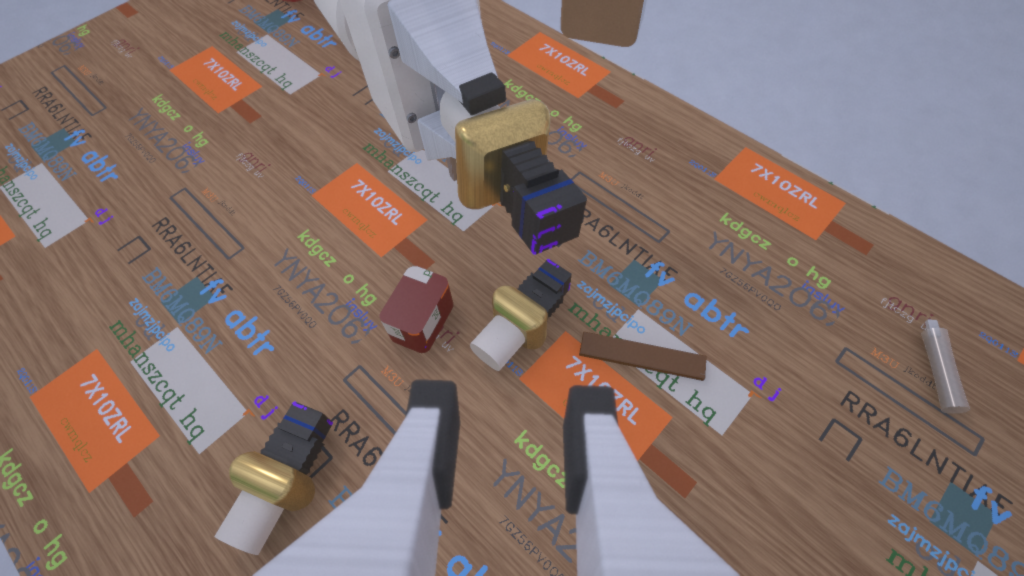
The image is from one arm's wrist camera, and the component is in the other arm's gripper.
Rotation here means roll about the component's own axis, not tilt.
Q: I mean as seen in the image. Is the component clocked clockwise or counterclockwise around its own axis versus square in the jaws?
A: Clockwise
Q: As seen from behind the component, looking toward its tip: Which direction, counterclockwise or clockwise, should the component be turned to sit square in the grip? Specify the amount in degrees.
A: 7° clockwise
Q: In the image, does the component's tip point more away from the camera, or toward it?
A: Toward
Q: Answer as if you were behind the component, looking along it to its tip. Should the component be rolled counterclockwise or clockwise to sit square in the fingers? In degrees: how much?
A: 7° clockwise
